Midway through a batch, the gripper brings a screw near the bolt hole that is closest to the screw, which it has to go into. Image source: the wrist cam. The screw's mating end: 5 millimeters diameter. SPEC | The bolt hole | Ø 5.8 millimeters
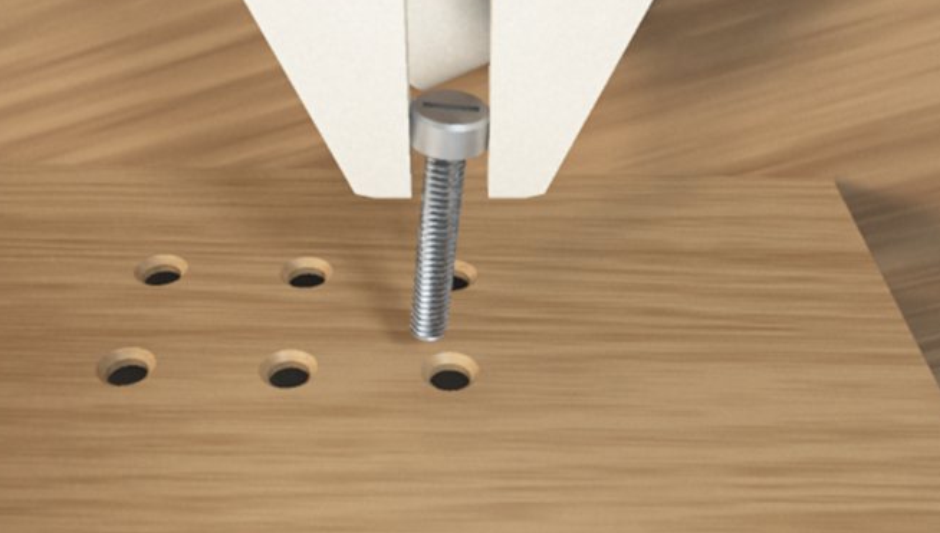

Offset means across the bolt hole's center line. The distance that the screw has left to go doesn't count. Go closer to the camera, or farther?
Closer.

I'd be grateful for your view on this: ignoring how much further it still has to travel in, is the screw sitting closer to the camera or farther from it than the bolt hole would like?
farther

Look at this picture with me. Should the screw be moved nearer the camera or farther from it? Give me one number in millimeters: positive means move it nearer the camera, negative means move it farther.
+1 mm

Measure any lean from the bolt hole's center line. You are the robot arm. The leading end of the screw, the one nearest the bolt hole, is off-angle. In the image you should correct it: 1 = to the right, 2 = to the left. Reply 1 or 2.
1

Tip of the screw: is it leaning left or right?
Left.

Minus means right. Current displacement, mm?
3 mm

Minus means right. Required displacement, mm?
-3 mm
